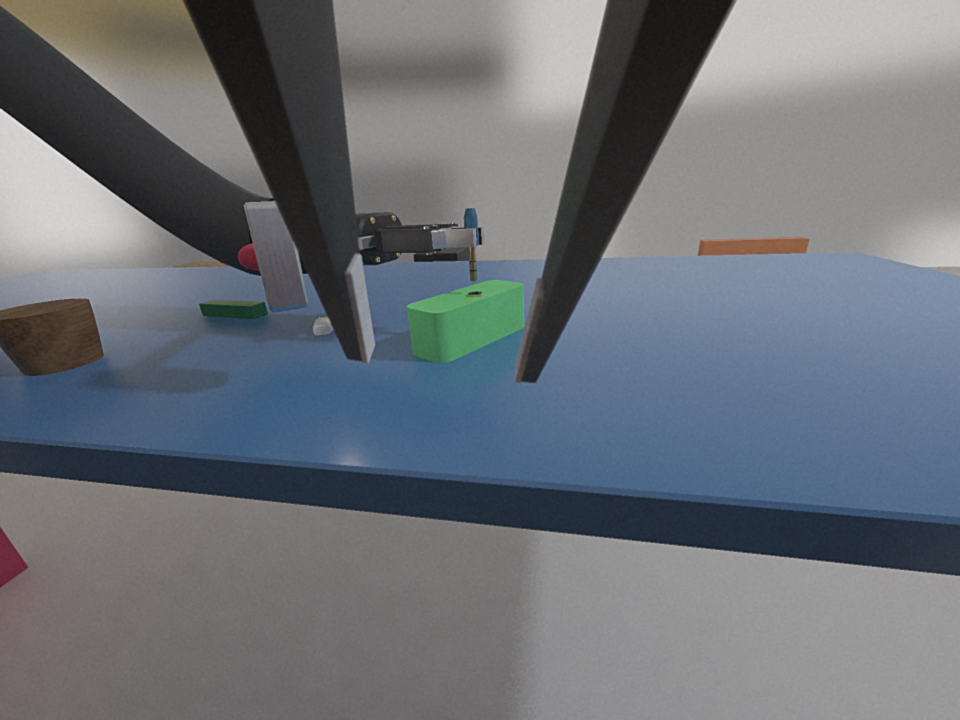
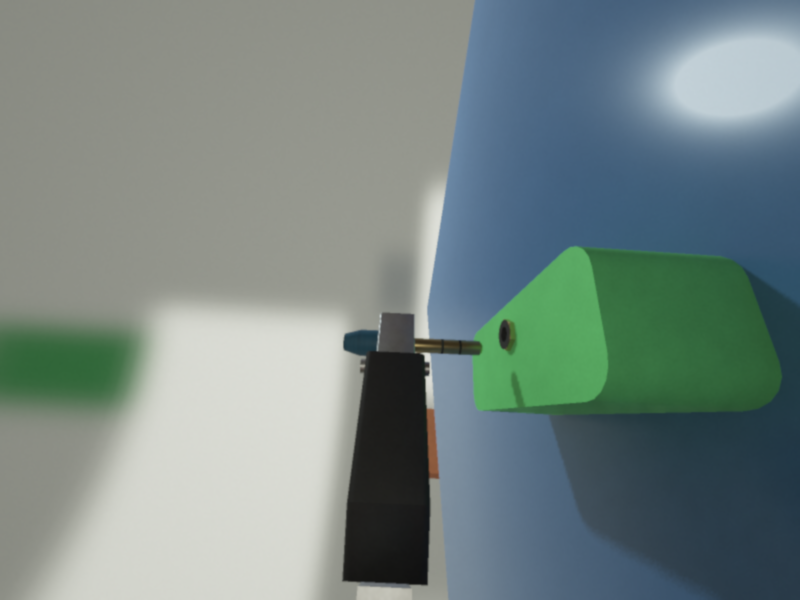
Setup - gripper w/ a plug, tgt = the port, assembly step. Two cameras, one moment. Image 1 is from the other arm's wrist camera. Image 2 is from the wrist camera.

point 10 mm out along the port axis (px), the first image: (474, 281)
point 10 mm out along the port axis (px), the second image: (480, 332)
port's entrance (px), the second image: (503, 334)
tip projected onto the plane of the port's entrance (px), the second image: (500, 349)
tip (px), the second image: (481, 348)
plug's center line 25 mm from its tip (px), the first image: (472, 251)
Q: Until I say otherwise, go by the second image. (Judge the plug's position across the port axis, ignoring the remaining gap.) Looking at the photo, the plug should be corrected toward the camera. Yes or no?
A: Yes
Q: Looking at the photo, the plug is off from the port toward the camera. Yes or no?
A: No
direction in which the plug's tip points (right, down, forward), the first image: [0.04, 0.93, 0.37]
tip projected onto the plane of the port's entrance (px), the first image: (474, 291)
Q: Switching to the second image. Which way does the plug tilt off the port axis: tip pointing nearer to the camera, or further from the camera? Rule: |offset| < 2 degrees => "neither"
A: neither
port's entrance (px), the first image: (475, 293)
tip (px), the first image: (473, 281)
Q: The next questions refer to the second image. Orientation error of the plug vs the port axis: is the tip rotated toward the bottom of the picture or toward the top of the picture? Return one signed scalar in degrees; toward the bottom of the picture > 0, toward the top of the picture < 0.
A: -1
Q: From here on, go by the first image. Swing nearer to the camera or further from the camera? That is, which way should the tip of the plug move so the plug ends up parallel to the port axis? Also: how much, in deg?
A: 1 degree further
